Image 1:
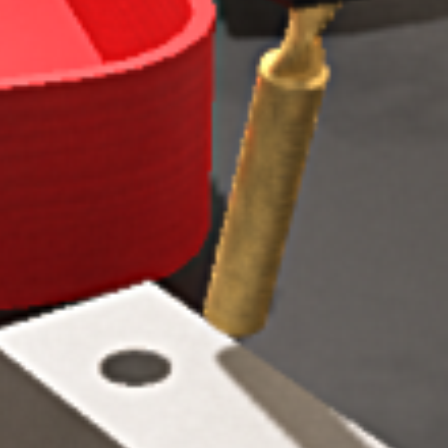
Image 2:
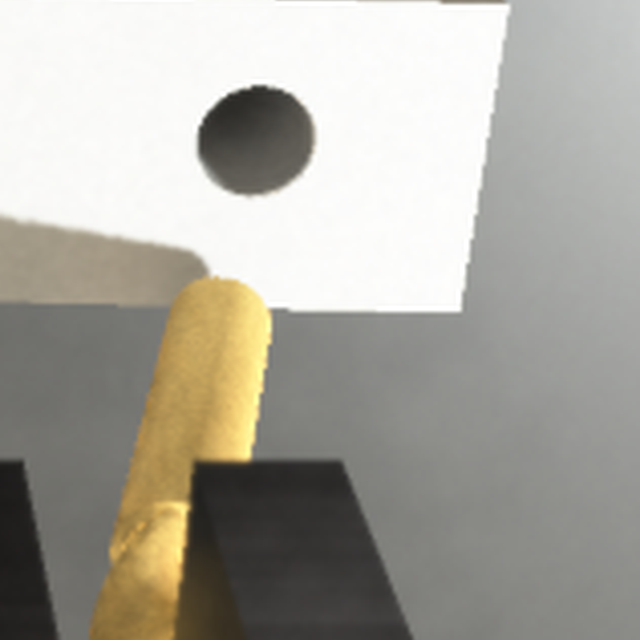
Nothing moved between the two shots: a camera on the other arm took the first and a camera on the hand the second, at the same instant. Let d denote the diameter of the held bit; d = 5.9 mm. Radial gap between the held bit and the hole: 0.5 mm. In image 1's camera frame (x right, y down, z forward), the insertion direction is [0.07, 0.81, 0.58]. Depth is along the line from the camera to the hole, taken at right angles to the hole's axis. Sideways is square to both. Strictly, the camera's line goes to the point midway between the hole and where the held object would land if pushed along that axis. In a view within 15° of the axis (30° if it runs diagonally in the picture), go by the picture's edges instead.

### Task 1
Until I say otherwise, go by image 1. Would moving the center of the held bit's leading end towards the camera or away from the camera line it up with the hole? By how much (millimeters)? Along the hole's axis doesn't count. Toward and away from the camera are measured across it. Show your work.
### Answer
Image 1: leading end at [234, 320], hole at [135, 367]
Image 2: leading end at [220, 318], hole at [255, 142]
Let g be the gap along the axis, d the offset away from image 1's camera, and s the offset to the right in image 1
s ≈ 9.1 mm
In image 1 it looks 4.4 mm out along the axis: 0.87 g + 0.5 d - 0.01 s = 4.4
In image 2 it looks 8.1 mm out along the axis: 0.41 g + 0.84 d + 0.35 s = 8.1
Solving: g = 2.5 mm, d = 4.6 mm
Answer: towards, 4.6 mm
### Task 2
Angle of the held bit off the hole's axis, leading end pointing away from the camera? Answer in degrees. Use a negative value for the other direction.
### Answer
13
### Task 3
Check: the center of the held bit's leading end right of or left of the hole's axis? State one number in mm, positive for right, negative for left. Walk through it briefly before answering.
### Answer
Leading end at [234, 320], hole at [135, 367]
Gap along the axis ≈ 2.5 mm
Pushed straight in, it lands at [233, 343]
Its miss has a component of 97.4 px right
Scale that way ≈ 10.72 px/mm
Offset = 97.4 / 10.72 = 9.1 mm
Answer: 9.1
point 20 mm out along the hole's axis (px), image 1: [137, 172]
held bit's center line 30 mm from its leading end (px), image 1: [296, 60]
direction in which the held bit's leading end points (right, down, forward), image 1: [-0.05, 0.65, 0.75]
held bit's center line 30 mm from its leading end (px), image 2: [168, 565]
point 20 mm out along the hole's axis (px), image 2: [333, 284]
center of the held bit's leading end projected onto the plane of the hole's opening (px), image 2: [212, 300]
